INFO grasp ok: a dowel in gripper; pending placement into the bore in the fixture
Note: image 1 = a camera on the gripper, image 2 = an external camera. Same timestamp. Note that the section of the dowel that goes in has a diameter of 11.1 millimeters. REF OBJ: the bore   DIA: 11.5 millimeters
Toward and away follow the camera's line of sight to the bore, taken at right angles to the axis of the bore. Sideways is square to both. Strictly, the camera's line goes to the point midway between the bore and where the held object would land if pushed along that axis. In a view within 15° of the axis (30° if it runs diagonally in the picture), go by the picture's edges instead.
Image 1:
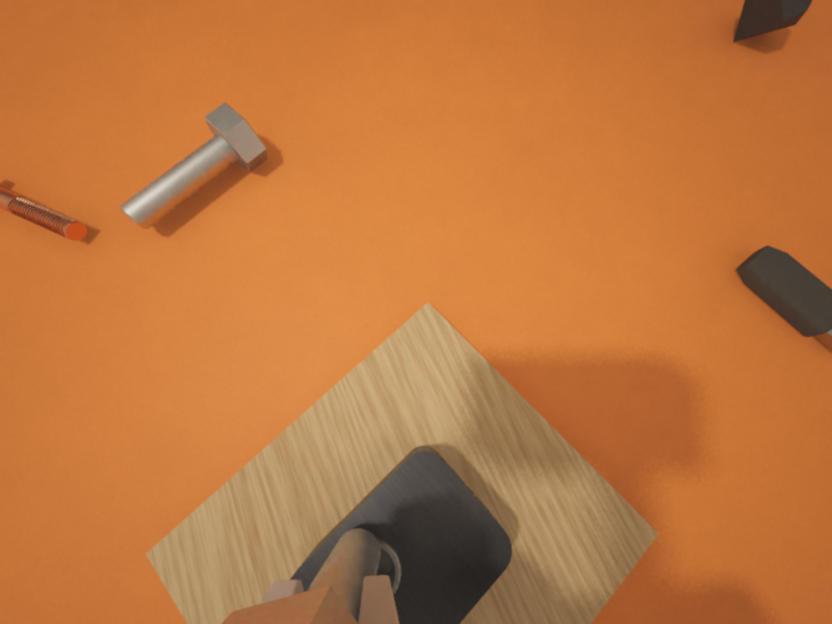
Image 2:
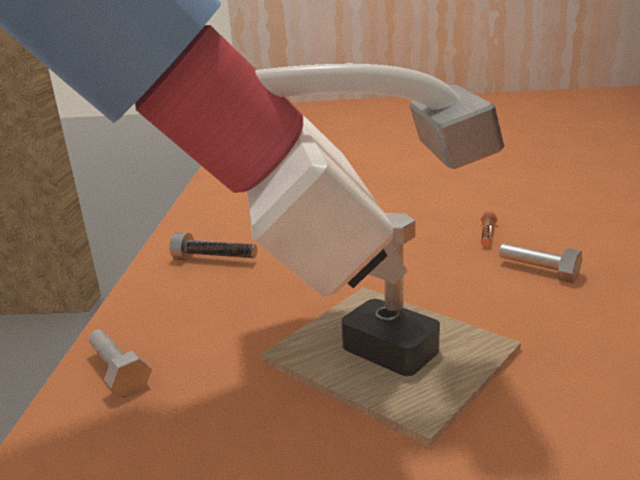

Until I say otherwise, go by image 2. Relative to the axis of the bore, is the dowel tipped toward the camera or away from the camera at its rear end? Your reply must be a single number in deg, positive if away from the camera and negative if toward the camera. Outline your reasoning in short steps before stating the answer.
Tip at [393, 307]
50 mm back along its center line: [393, 229]
If it were straight, that would be at [393, 229]
The difference has a component of 0.0 px toward the camera
At about 0.71 px/mm, that's 0.0 / 0.71 = 0.0 mm
Its rear end leans asin(0.0 / 50) = 0° that way
So: 0

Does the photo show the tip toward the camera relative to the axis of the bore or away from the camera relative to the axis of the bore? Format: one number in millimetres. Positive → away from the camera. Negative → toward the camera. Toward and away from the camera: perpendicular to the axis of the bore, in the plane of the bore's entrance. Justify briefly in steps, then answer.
Image 2: tip at [393, 307], bore at [387, 312]
Image 1: tip at [358, 553], bore at [371, 573]
Let g be the gap along the axis, d the offset away from image 2's camera, and s the offset to the right in image 2
s ≈ 3.8 mm
In image 2 it looks 3.3 mm out along the axis: 0.86 g + 0.52 d = 3.3
In image 1 it looks -4.6 mm across the axis (right is positive): -1.0 d - 0.08 s = -4.6
Solving: g = 1.2 mm, d = 4.3 mm
So: 4.3
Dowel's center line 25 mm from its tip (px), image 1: [334, 608]
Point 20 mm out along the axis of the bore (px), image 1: [358, 620]
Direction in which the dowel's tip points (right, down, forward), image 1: [0.00, 0.29, 0.96]
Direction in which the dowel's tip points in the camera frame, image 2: [0.05, 0.91, 0.41]
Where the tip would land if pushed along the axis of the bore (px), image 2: [393, 308]
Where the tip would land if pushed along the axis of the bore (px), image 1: [358, 551]
